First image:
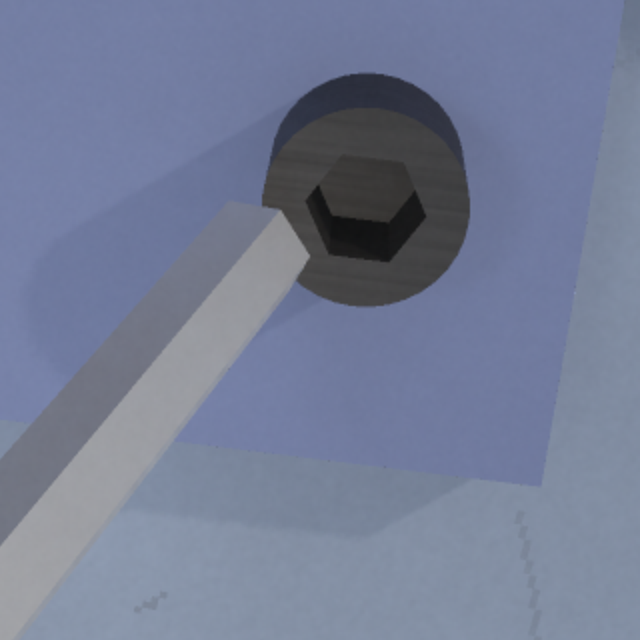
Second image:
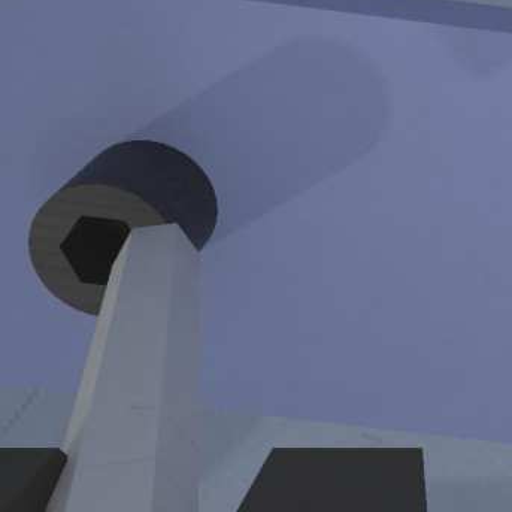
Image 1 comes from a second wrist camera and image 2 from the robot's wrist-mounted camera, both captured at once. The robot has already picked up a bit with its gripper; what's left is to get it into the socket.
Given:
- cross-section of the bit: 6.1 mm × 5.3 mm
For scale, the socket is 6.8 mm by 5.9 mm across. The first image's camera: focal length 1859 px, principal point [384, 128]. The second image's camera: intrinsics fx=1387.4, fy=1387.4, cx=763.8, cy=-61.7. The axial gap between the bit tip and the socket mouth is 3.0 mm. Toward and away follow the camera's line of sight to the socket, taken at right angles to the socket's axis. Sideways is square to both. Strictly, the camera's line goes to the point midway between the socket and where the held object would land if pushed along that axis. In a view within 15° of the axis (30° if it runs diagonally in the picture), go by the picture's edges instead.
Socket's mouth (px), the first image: [365, 208]
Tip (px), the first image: [261, 243]
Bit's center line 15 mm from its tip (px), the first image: [125, 407]
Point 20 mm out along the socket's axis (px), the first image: [362, 341]
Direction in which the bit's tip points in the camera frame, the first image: [0.38, -0.47, 0.80]
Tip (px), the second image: [157, 259]
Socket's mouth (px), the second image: [103, 251]
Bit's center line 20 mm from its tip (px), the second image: [147, 328]
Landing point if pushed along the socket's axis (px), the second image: [173, 240]
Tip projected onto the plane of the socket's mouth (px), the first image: [264, 226]
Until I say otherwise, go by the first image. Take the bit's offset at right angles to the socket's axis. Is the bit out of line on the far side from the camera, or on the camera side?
On the far side from the camera, 1.7 mm.
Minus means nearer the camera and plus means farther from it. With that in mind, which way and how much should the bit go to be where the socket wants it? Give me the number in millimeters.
-1.7 mm
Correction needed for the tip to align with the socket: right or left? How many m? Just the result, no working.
Right, 0.0054 m
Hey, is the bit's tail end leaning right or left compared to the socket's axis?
Left
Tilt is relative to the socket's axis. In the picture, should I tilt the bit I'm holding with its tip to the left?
Yes
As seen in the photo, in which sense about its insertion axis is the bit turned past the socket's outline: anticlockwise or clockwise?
anticlockwise
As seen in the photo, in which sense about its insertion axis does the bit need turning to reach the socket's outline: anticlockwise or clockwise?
clockwise
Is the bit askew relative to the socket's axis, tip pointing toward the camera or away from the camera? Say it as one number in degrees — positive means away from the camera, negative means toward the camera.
-18
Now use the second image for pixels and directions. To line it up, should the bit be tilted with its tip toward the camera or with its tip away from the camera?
Tilt it 26° with its tip toward the camera.
